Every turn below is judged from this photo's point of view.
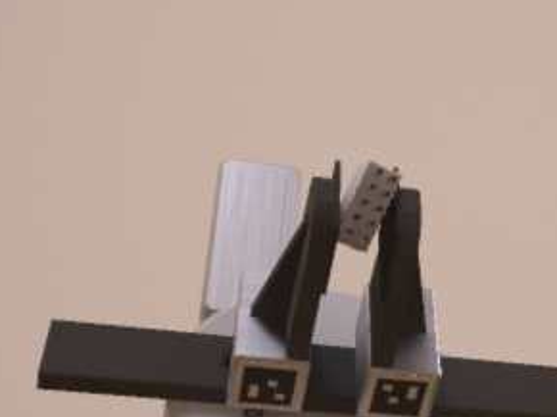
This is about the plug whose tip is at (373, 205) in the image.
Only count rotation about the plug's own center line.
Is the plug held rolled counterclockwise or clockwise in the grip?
Clockwise
